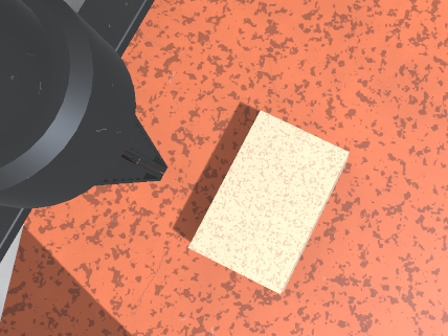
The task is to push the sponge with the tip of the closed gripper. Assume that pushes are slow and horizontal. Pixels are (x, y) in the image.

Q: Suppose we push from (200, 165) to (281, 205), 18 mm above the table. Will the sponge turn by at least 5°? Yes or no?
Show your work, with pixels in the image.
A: In the image, it goes mostly right.
The center of mass is at (272, 201).
The push's line passes through the center of mass.
Pushing right, through the center of mass, slides it with almost no turn.
Answer: No
